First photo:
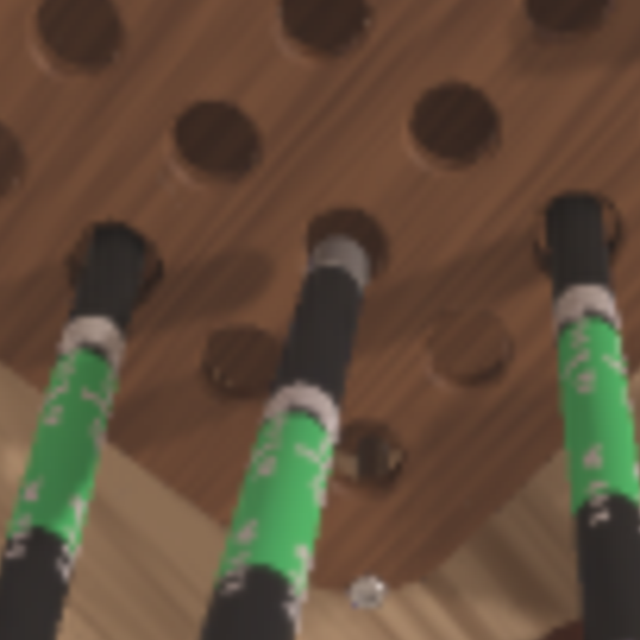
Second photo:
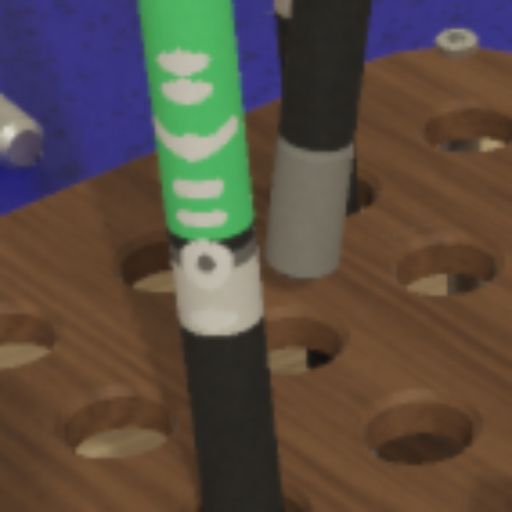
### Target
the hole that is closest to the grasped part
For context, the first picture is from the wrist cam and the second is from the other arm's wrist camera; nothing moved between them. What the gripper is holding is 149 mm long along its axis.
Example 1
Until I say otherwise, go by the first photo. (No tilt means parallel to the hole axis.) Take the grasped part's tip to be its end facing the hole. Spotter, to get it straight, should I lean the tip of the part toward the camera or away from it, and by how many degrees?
Toward the camera, 9.9°
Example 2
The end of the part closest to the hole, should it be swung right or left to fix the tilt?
It should be swung left.
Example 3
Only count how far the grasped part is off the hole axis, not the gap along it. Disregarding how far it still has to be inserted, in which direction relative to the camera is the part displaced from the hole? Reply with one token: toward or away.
toward
